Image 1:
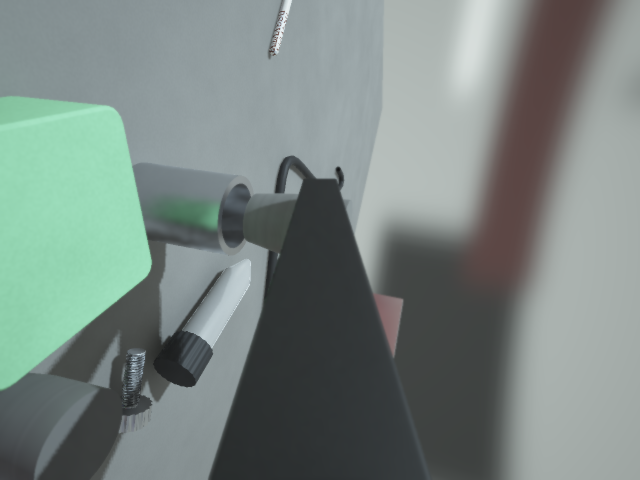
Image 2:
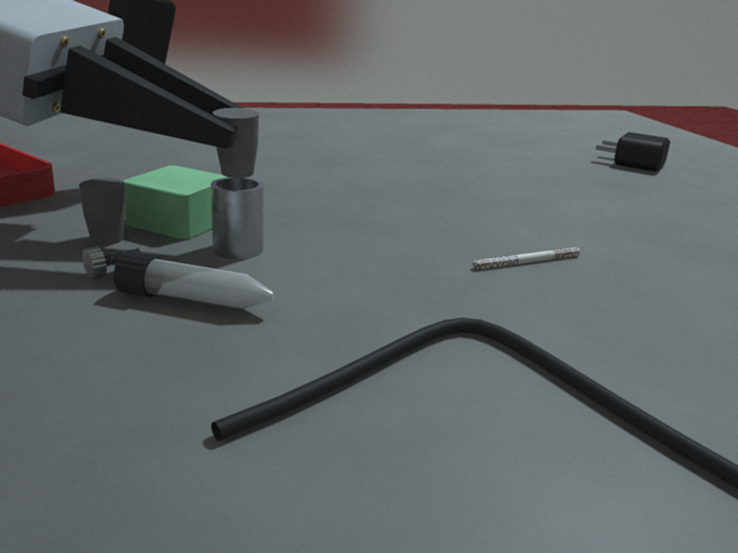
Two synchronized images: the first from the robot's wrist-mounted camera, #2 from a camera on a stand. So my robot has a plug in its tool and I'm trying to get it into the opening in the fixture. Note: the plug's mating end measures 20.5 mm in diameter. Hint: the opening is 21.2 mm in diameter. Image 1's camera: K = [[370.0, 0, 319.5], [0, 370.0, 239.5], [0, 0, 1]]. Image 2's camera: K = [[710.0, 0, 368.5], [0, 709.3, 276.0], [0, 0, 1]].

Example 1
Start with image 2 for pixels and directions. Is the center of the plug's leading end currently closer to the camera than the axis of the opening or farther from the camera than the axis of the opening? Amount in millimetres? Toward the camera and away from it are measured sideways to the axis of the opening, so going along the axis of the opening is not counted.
0.1 mm farther
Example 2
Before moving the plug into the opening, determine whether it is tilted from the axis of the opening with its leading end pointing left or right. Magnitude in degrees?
0.6 degrees right
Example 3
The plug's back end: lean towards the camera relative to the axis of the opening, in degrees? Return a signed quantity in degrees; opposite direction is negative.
1.8
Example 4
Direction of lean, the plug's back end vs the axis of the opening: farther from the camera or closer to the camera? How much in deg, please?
1.8 degrees closer
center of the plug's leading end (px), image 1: (253, 217)
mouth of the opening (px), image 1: (237, 216)
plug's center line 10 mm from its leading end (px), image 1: (282, 223)
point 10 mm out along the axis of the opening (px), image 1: (266, 220)
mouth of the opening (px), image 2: (237, 183)
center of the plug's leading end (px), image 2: (237, 173)
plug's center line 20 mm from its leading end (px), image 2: (236, 133)
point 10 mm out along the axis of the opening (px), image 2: (237, 164)
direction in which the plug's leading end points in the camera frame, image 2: [-0.06, 0.90, 0.43]
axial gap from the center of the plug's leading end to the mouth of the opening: 5.4 mm
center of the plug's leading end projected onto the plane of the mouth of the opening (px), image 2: (237, 183)
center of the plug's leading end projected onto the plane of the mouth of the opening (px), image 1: (238, 215)
